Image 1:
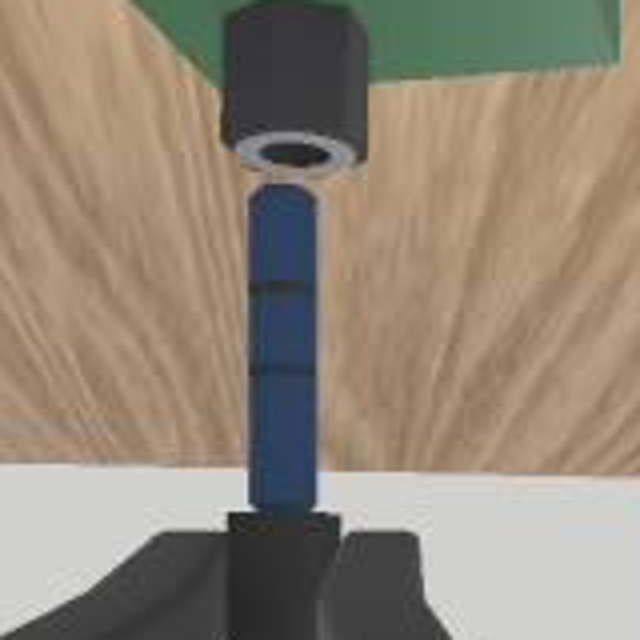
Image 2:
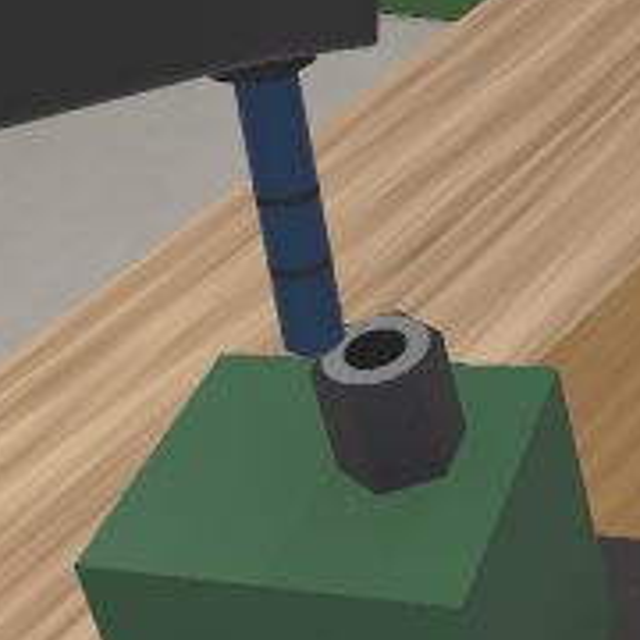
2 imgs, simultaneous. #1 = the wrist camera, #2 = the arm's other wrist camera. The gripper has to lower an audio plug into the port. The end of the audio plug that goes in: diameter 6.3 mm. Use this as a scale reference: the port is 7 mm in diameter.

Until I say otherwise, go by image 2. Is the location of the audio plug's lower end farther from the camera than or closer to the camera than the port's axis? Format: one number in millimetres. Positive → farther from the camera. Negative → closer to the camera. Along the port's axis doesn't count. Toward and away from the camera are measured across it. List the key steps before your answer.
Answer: Image 2: tip at (316, 346), port at (375, 349)
Image 1: tip at (282, 188), port at (295, 154)
Let g be the gap along the axis, d the offset away from image 2's camera, and s the offset to the right in image 2
s ≈ -5.7 mm
In image 2 it looks 1.8 mm out along the axis: 0.83 g + 0.56 d + 0.01 s = 1.8
In image 1 it looks -1.1 mm across the axis (right is positive): 0.77 d - 0.63 s = -1.1
Solving: g = 6.3 mm, d = -6.1 mm
Answer: -6.1
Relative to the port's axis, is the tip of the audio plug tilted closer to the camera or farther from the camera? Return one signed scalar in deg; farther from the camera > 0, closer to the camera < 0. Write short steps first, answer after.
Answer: If it were straight, the audio plug would be seen about 57° from end-on
It's seen about 62° from end-on
Its back end leans 62 - 57 = 5° farther from the camera, so its tip points closer to the camera
Answer: -5
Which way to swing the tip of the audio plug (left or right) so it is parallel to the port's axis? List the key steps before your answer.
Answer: Tip at (316, 346)
30 mm back along its center line: (263, 63)
If it were straight, that would be at (238, 79)
The difference has a component of 27.5 px right
At about 10.74 px/mm, that's 27.5 / 10.74 = 2.6 mm
Its back end leans asin(2.6 / 30) = 5° that way, so its tip points left
Answer: right
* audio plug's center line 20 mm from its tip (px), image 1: (283, 405)
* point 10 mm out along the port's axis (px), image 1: (293, 254)
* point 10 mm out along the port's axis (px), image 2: (353, 268)
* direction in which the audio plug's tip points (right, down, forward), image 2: [0.16, 0.96, 0.24]
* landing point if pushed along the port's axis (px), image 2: (331, 399)
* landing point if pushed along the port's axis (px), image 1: (283, 122)
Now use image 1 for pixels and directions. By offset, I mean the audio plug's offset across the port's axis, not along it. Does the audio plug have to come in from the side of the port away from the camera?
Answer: No
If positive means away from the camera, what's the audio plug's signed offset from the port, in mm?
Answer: -8.3 mm
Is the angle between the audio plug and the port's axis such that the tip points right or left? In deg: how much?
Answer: 1° left
